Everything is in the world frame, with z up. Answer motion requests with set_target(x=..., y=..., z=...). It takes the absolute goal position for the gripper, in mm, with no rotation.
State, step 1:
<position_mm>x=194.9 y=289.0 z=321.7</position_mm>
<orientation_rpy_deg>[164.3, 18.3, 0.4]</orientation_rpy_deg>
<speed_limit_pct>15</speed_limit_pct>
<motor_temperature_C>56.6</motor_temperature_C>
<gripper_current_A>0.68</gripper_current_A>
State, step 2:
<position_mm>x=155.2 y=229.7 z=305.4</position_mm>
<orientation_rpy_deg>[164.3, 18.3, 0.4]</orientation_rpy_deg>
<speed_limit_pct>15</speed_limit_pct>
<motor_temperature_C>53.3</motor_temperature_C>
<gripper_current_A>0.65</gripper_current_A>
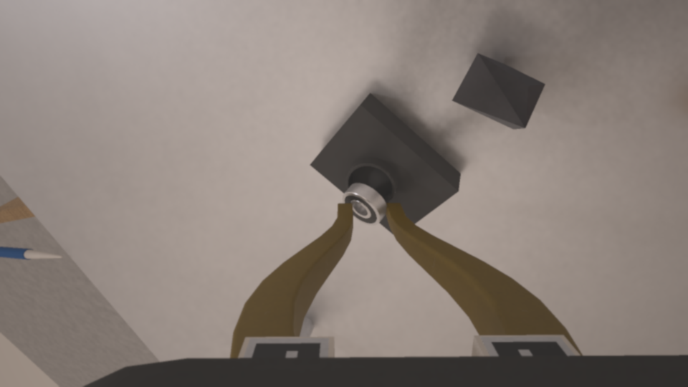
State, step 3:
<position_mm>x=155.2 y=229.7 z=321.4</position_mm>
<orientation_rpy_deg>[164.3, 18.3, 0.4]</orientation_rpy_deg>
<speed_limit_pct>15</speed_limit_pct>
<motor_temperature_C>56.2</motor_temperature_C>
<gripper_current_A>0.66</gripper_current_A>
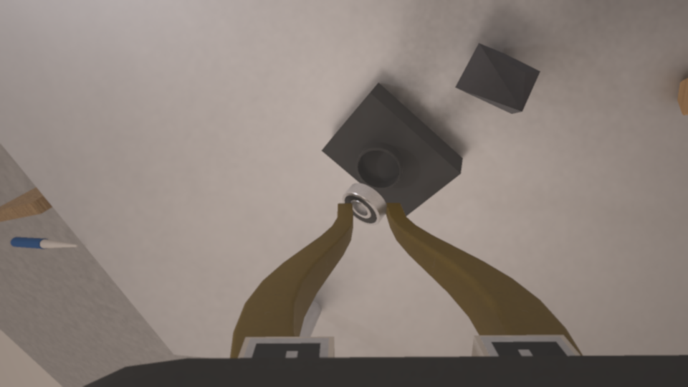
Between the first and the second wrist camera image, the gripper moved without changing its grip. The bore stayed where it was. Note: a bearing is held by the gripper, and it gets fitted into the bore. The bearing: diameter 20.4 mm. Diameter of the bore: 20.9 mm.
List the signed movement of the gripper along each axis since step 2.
x=0.0 y=0.0 z=16.0
